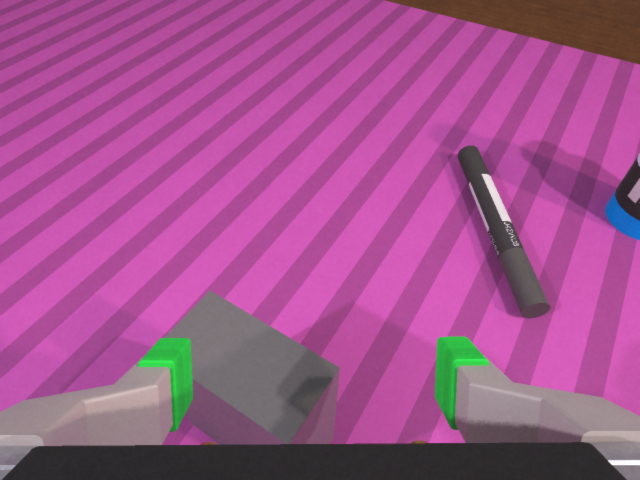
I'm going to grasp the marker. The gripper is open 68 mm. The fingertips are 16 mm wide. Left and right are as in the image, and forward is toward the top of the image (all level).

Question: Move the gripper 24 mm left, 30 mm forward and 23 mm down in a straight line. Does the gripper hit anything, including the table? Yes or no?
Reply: No
